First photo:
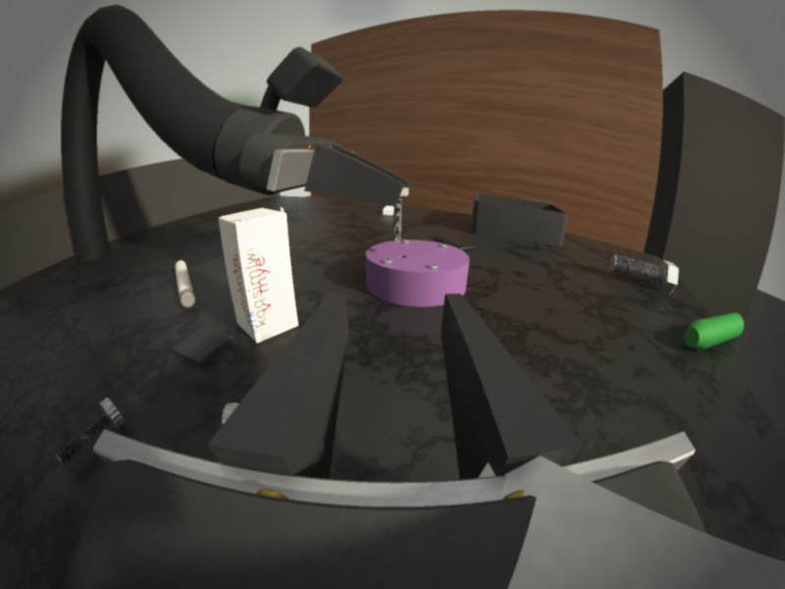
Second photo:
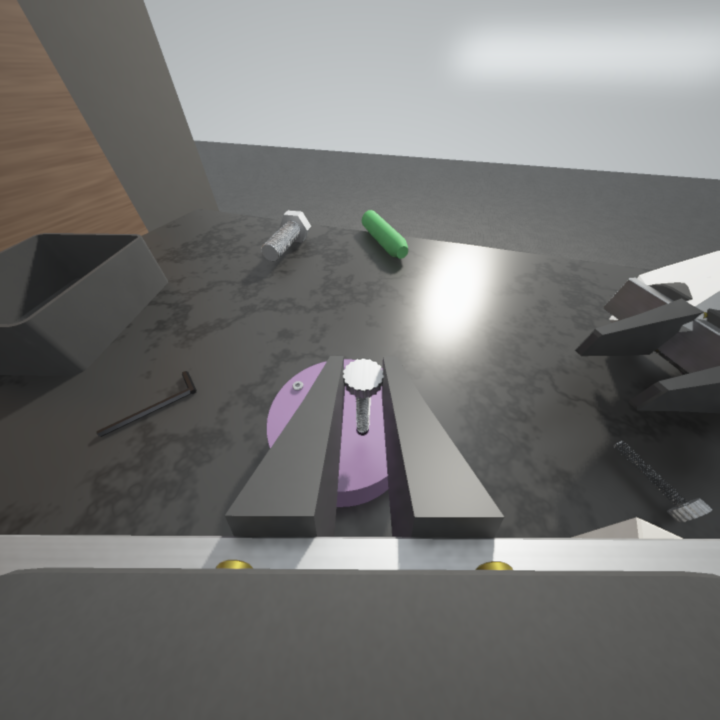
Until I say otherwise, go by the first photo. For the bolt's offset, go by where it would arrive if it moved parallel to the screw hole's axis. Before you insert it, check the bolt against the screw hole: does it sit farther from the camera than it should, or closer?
Farther

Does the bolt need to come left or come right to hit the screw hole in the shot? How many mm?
Right, 4 mm

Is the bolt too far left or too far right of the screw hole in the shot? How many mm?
Left, 4 mm
